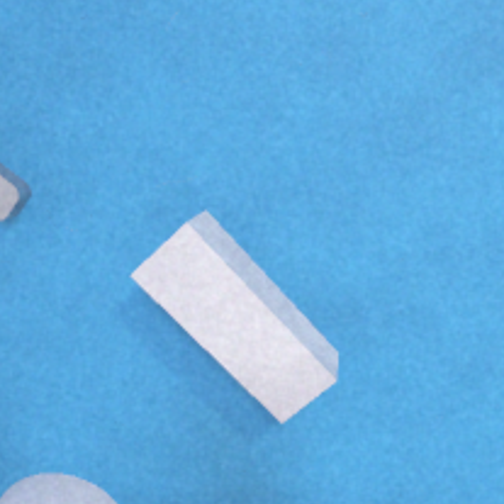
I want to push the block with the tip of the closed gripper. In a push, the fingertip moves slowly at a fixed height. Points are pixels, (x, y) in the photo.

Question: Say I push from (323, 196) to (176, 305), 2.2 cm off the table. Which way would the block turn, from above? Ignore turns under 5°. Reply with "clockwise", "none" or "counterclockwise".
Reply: counterclockwise
